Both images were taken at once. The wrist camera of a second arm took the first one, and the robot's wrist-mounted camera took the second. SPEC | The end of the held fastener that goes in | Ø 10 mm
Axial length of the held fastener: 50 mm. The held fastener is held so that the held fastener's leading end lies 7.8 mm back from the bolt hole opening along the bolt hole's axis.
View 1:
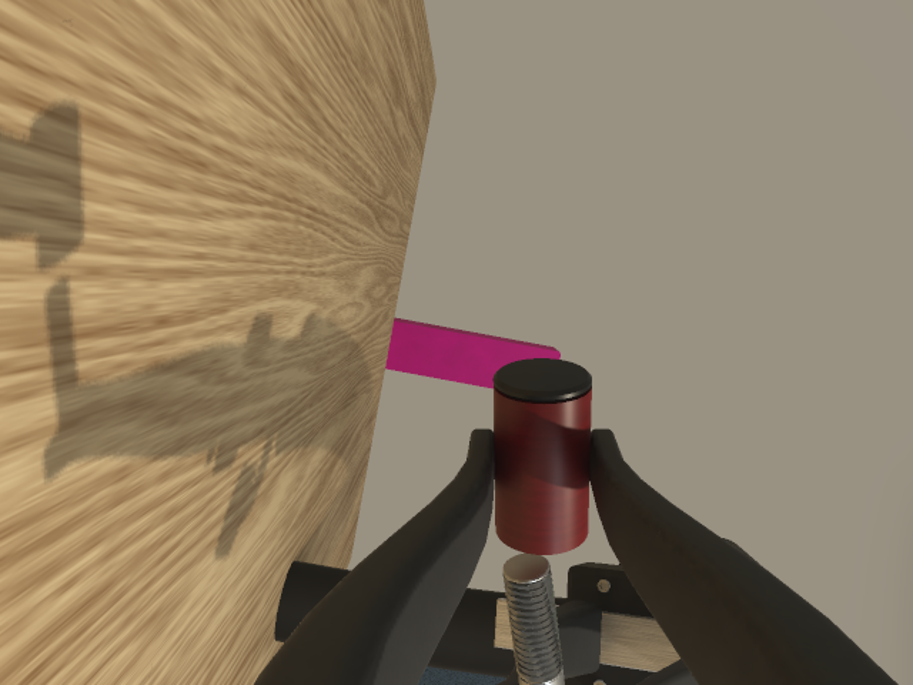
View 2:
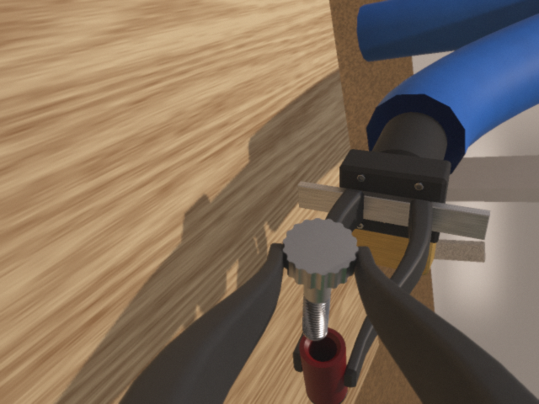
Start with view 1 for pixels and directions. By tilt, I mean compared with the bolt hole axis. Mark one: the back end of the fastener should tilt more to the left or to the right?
left
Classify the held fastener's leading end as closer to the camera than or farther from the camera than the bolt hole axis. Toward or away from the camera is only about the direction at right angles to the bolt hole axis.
closer
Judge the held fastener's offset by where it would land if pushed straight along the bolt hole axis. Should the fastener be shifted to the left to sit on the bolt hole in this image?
No
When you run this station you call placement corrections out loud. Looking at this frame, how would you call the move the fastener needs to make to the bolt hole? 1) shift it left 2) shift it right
2
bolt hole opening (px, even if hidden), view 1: [541, 528]
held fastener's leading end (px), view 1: [526, 566]
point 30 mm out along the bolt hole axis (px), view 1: [540, 652]
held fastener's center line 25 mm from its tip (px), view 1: [539, 666]
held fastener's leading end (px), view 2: [314, 330]
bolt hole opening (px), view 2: [322, 346]
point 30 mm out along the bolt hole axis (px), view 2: [317, 299]
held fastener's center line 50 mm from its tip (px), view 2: [320, 245]
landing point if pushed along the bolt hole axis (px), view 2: [316, 341]
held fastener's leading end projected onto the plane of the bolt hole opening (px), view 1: [526, 532]
